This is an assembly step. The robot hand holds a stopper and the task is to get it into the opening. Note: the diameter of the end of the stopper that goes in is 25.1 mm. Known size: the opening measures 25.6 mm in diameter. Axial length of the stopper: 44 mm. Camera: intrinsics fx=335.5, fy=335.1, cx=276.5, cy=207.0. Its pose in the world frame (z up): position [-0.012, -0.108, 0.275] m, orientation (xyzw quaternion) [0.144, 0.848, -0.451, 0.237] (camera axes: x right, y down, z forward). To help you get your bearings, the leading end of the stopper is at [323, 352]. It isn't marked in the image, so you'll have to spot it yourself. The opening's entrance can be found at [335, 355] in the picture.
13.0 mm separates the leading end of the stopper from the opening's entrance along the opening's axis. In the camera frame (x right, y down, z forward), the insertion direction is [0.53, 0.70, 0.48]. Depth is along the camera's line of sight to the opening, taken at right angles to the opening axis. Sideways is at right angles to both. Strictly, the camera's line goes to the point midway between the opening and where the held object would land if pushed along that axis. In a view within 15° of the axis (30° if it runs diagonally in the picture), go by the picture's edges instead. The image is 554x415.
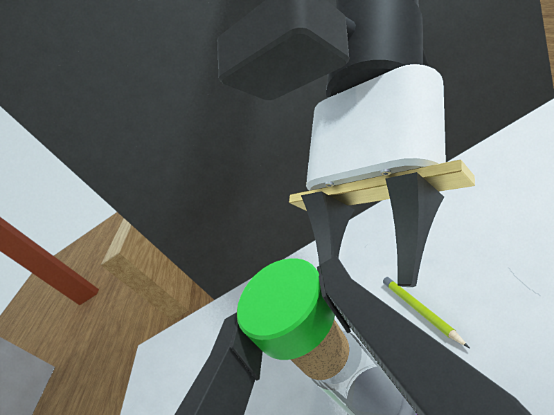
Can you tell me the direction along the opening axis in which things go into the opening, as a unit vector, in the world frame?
[0.00, 0.00, -1.00]
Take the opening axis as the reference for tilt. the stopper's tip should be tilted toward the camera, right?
yes
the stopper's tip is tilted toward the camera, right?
no
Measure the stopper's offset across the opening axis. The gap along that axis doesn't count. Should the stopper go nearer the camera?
No
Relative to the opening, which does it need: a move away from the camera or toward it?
away
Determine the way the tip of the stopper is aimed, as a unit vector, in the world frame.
[0.07, -0.02, -1.00]
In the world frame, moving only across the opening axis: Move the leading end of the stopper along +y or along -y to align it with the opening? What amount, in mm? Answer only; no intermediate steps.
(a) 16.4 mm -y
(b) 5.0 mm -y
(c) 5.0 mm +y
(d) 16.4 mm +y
b
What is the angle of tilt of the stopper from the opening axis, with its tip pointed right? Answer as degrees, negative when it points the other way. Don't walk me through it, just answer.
-3
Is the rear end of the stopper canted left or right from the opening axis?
right
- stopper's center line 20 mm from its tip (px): [303, 327]
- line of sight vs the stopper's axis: 36°
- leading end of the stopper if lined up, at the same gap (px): [322, 341]
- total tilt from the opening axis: 4°
